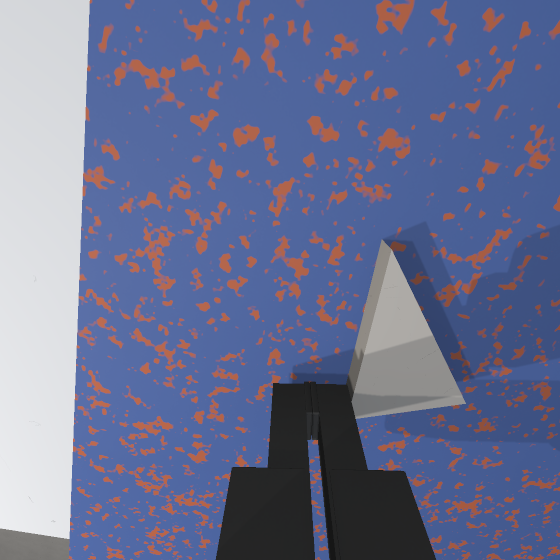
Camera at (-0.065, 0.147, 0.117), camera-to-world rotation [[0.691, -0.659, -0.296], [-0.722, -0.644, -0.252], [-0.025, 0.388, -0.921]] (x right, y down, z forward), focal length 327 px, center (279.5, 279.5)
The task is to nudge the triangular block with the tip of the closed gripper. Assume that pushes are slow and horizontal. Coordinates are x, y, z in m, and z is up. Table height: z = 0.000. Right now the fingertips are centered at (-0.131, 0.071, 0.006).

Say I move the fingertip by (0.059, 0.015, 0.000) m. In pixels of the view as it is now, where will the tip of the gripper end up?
(394, 281)

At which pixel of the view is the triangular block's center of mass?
(396, 355)

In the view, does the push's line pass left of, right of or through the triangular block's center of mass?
Left of it

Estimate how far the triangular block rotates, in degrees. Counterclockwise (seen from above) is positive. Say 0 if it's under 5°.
-13

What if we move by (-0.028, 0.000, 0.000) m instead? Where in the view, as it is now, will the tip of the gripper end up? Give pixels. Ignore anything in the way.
(265, 427)
